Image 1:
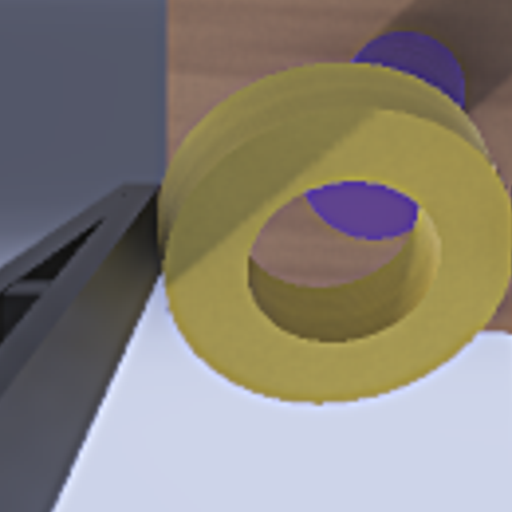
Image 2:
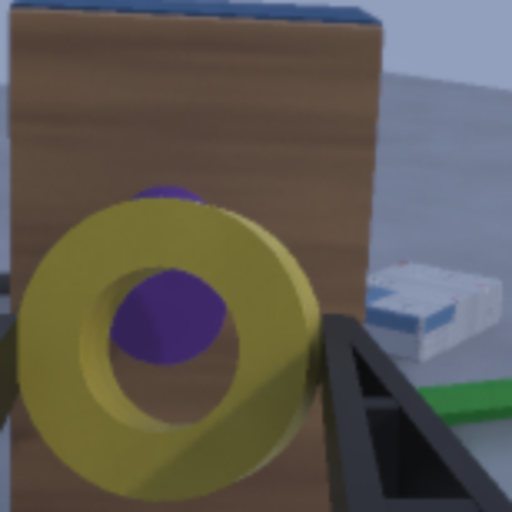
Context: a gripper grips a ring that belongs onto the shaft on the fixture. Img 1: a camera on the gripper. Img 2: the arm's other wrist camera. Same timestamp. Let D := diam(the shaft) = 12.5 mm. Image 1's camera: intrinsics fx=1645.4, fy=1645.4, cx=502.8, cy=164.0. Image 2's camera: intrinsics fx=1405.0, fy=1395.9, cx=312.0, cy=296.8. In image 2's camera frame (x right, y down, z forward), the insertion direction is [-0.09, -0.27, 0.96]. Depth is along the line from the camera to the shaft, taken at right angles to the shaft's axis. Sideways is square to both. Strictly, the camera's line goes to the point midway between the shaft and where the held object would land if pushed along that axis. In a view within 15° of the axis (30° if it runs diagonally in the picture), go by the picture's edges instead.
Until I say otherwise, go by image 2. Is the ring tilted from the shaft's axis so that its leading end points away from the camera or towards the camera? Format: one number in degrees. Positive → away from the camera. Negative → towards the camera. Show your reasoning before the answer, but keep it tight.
Leading end at [182, 346]
10 mm back along its center line: [149, 350]
If it were straight, that would be at [183, 382]
The difference has a component of 29.0 px towards the camera
At about 11.14 px/mm, that's 29.0 / 11.14 = 2.6 mm
Its tail end leans asin(2.6 / 10) = 15° that way, so its leading end points away from the camera
Answer: +15
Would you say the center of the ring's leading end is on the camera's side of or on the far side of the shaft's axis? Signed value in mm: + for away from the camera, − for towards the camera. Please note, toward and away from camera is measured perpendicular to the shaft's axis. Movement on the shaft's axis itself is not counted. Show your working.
Image 2: leading end at [182, 346], shaft at [163, 306]
Image 1: leading end at [328, 210], shaft at [371, 170]
Let g be the gap along the axis, d the offset away from image 2's camera, and s the offset to the right in image 2
s ≈ 1.9 mm
In image 2 it looks 3.7 mm out along the axis: 0.28 g + 0.96 d - 0.02 s = 3.7
In image 1 it looks 4.2 mm out along the axis: 0.29 g - 0.9 d + 0.33 s = 4.2
Solving: g = 12.8 mm, d = 0.2 mm
Answer: +0.2
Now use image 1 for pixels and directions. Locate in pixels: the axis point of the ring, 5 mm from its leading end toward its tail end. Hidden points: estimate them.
[339, 246]
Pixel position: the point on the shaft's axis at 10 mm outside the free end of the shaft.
[357, 203]
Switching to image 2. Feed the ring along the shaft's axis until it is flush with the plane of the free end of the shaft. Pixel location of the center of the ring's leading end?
[182, 307]
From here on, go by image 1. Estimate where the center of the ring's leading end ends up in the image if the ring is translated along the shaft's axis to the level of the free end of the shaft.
[349, 167]
